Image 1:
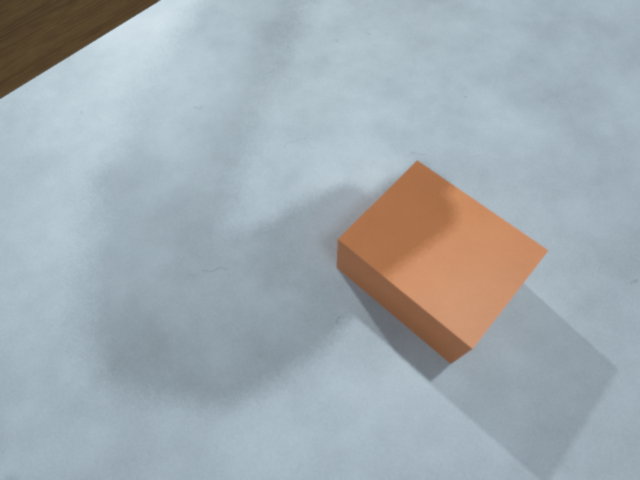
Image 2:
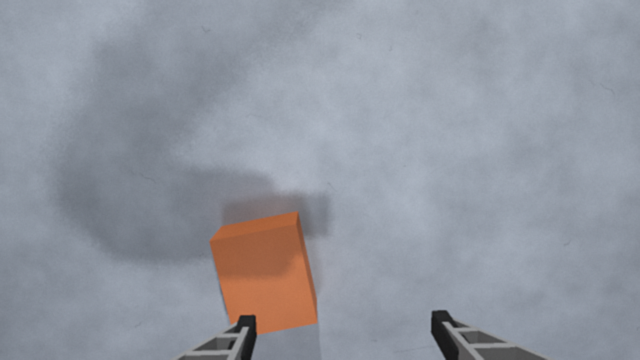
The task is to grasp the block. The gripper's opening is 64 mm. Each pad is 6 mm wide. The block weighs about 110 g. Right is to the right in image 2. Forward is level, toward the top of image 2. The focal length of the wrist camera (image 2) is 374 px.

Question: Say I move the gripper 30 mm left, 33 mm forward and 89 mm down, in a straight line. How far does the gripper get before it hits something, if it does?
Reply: All the way

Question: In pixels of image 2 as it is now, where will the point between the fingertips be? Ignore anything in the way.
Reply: (280, 189)

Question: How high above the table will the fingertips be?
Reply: 41 mm

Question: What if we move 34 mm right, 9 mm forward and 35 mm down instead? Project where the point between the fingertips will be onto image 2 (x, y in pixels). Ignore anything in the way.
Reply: (411, 262)

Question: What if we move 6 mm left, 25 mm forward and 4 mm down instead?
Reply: (326, 253)
